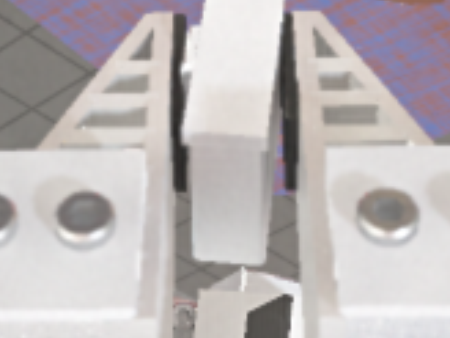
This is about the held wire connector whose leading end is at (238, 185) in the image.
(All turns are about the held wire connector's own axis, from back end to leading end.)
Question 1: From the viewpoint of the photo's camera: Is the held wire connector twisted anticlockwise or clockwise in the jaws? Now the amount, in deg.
7° clockwise
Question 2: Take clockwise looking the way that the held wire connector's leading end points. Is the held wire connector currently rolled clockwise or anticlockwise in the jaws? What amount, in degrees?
7° clockwise
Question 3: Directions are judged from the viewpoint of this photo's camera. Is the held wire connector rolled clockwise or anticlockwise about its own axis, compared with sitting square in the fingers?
clockwise
